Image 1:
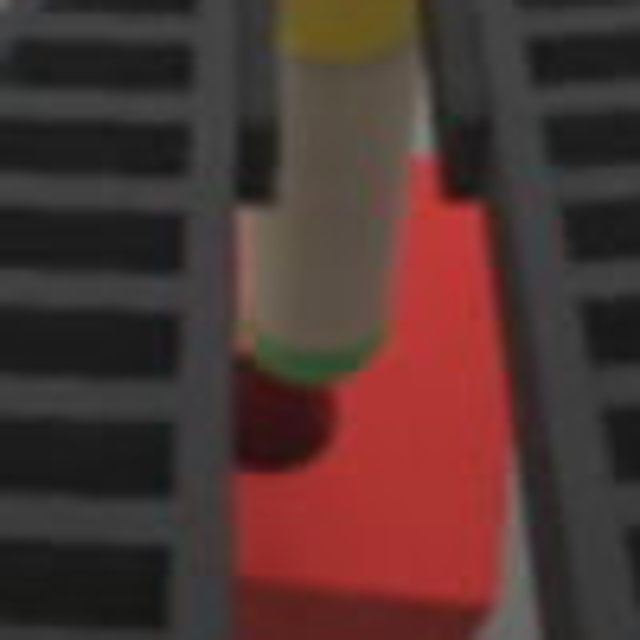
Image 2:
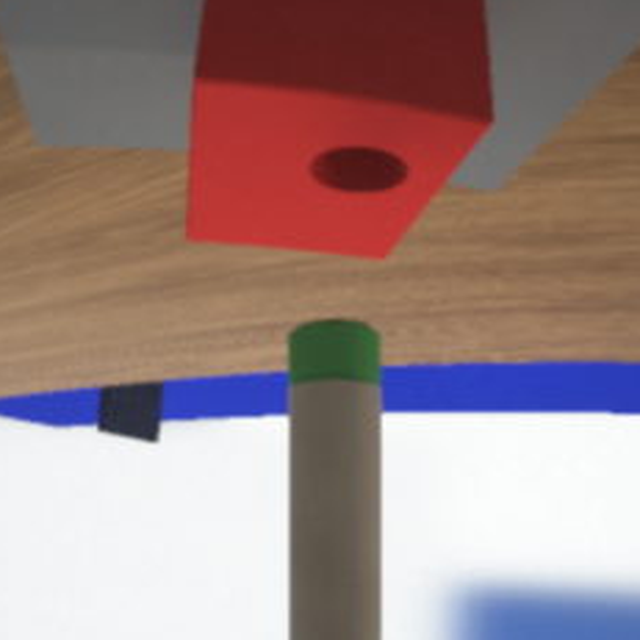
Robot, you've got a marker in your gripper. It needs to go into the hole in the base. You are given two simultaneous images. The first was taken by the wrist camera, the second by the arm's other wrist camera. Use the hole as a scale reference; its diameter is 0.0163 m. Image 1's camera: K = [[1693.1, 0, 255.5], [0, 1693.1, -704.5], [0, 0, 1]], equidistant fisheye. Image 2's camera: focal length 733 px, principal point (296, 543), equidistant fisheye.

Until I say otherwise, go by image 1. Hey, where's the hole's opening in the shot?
(267, 411)
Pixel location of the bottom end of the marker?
(314, 326)
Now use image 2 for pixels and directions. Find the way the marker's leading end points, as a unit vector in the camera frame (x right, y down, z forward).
[0.00, -1.00, -0.01]
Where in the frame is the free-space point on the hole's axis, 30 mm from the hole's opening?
(353, 342)
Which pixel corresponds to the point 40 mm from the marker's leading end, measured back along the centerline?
(335, 598)
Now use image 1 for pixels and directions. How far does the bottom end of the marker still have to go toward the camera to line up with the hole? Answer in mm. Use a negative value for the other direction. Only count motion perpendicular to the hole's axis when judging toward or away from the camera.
-1.2
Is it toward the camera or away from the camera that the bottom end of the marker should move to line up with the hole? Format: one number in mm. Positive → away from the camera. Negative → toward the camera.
+1.2
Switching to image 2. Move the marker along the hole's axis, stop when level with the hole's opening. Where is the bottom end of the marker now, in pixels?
(340, 165)
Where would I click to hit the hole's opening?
(358, 171)
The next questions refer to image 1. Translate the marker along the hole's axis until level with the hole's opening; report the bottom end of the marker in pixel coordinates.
(294, 424)
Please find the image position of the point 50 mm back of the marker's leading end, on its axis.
(331, 63)
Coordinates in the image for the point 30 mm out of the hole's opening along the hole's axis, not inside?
(283, 306)
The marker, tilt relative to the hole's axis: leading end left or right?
Right
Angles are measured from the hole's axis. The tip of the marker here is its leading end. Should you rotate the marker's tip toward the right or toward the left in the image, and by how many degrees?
Toward the left, 3°
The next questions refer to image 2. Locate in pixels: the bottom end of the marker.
(334, 330)
